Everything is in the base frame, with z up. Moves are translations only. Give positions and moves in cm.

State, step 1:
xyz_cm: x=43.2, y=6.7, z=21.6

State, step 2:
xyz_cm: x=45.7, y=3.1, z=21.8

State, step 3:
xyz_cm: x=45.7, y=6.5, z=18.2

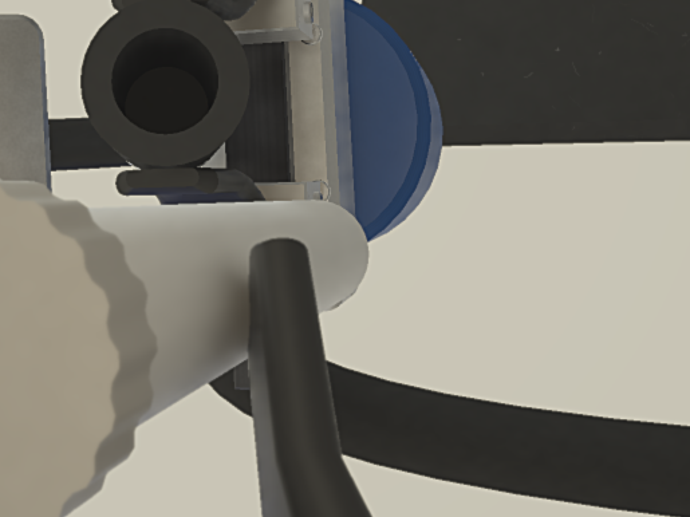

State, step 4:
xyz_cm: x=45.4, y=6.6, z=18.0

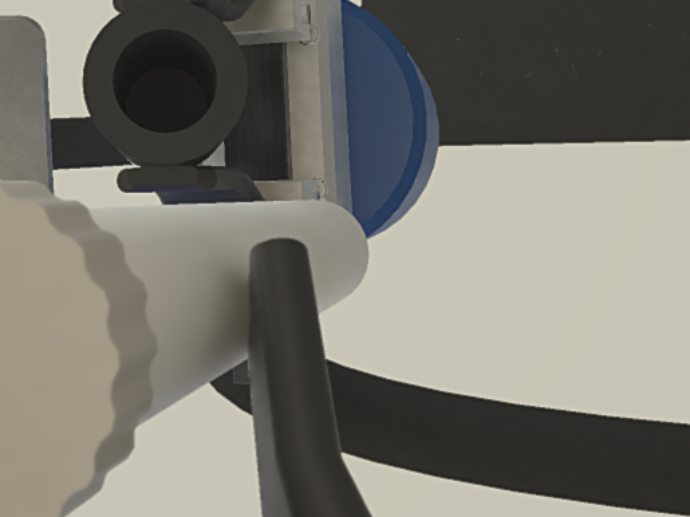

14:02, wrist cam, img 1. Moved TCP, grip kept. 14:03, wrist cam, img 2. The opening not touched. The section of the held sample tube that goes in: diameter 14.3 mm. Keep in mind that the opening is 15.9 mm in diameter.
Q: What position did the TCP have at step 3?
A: x=45.7, y=6.5, z=18.2
